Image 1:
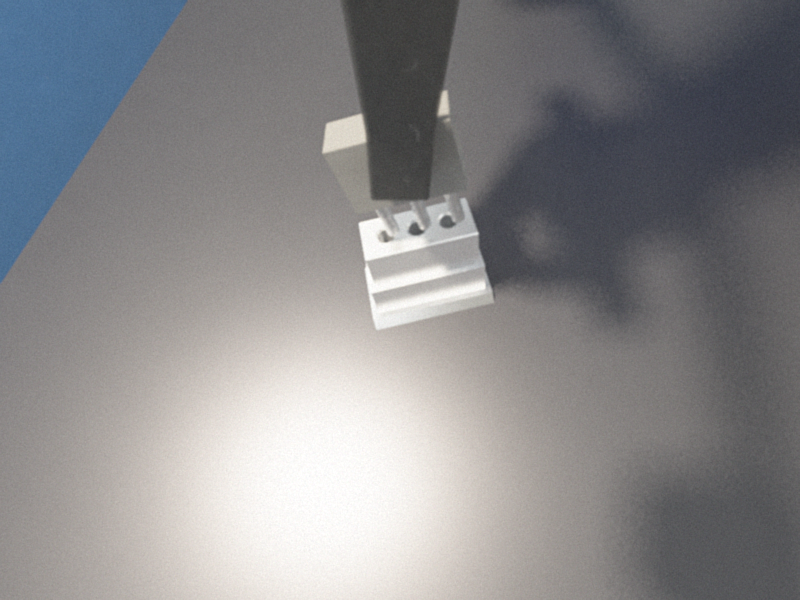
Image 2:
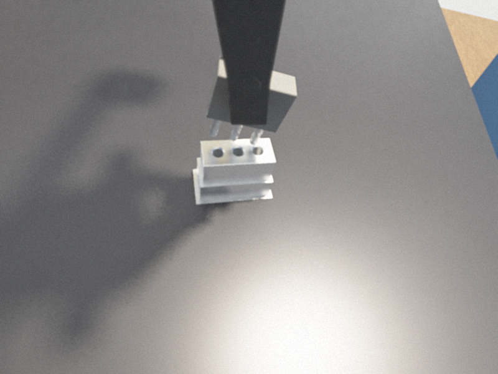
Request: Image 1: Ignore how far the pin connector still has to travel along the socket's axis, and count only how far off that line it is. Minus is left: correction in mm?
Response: -3.4 mm

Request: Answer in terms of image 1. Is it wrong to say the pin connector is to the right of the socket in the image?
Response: No

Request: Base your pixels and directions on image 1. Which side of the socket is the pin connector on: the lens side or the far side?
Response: the lens side

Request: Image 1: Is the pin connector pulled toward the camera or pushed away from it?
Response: pulled

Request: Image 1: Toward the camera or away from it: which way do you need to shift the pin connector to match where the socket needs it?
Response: Away

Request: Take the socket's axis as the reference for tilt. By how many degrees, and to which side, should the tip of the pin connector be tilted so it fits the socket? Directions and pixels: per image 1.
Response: 9° to the left

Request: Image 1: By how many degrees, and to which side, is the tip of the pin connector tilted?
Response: 9° to the right

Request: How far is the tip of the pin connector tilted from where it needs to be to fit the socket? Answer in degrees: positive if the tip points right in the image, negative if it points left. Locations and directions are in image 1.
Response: +9°

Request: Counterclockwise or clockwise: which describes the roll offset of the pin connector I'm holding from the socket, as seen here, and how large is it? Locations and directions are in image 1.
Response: Clockwise, 10°.

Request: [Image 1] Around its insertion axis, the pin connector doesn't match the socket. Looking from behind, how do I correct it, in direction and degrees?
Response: Counter-clockwise by 10°

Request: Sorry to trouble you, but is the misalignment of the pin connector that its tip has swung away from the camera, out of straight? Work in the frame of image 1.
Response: No
